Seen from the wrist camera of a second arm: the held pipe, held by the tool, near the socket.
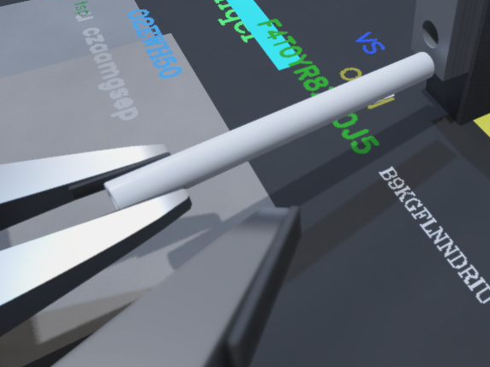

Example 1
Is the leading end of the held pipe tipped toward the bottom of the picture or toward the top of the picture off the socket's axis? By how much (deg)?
Up, 3°

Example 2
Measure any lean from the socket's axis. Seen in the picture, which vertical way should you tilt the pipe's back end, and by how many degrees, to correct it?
Up, 3°

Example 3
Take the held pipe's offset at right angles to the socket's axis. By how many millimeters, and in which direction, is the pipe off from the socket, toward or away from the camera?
6.5 mm away from the camera

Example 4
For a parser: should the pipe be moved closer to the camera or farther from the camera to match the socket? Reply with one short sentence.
It should be moved closer to the camera.

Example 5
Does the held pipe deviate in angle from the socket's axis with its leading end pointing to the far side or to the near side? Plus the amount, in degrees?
Far side, 10°

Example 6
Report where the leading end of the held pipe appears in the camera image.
(424, 65)

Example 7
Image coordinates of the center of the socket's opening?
(430, 34)

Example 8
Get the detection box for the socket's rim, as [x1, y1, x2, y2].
[422, 20, 438, 48]

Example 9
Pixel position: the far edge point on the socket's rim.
(423, 36)

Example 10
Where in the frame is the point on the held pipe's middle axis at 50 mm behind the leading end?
(334, 104)

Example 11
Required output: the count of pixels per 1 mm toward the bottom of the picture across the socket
2.3

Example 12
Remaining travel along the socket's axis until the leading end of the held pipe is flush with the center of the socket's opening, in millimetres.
3.5 mm

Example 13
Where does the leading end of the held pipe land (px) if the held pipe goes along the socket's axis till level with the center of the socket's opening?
(431, 62)

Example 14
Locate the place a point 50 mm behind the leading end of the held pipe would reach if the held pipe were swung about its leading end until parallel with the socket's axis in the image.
(324, 100)

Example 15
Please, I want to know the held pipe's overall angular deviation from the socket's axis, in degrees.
10°
